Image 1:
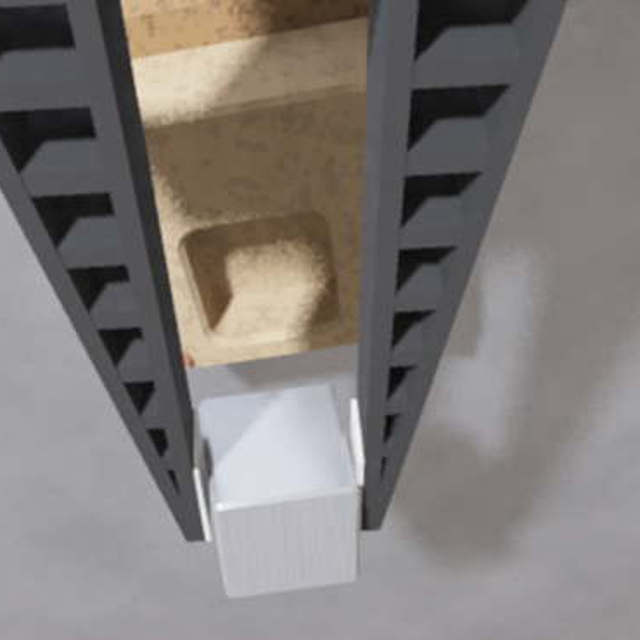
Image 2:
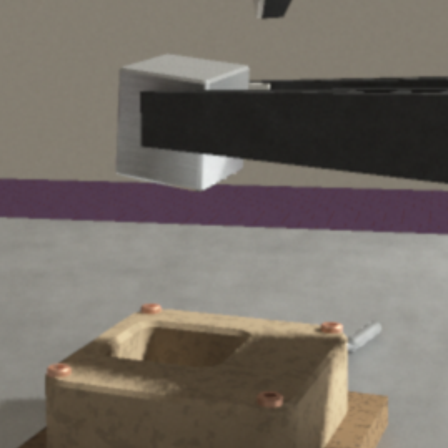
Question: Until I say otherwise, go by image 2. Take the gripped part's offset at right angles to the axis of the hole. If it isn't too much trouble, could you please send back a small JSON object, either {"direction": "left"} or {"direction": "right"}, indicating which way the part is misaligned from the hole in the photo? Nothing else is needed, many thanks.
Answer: {"direction": "right"}
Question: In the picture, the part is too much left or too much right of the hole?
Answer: Too much right
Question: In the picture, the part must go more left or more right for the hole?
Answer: More left
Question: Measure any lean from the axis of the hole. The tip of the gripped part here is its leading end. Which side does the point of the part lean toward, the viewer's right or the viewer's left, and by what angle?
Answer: The viewer's left, 3.5°
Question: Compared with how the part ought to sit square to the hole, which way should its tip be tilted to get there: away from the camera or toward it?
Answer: Toward it
